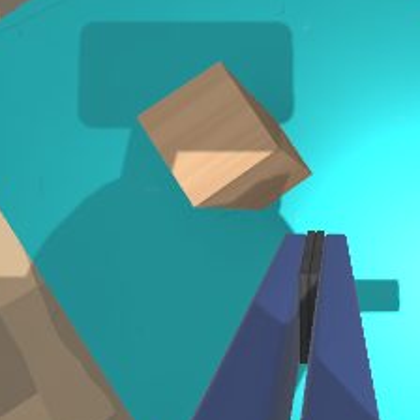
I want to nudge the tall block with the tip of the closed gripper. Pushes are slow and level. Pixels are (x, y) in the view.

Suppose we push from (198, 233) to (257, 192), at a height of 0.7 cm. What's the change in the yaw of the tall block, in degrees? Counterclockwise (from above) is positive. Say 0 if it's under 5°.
18

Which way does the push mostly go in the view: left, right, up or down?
right
